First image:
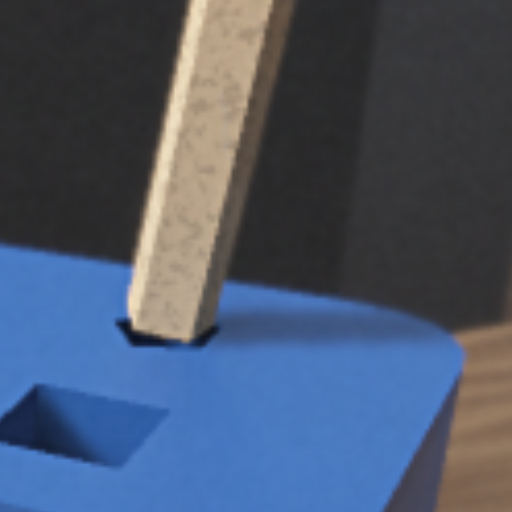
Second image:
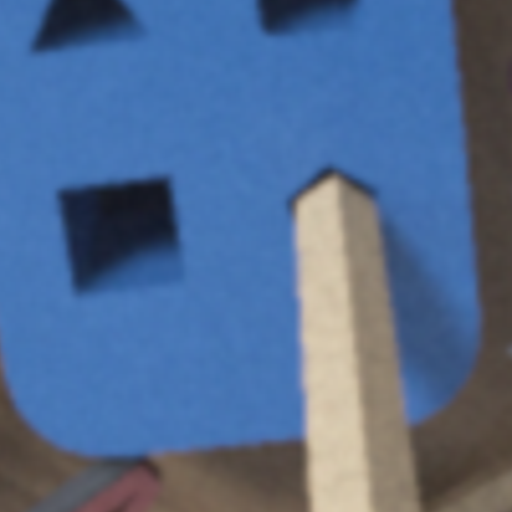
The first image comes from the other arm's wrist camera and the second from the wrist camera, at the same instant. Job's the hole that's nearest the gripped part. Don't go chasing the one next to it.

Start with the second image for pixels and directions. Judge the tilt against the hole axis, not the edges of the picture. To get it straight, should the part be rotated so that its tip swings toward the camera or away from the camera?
Away from the camera
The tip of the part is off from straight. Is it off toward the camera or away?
toward
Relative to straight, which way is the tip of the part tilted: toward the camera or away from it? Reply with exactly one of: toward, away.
toward
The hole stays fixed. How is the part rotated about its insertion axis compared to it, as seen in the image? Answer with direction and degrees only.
clockwise 7 degrees
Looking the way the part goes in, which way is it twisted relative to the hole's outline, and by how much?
Clockwise, 7°
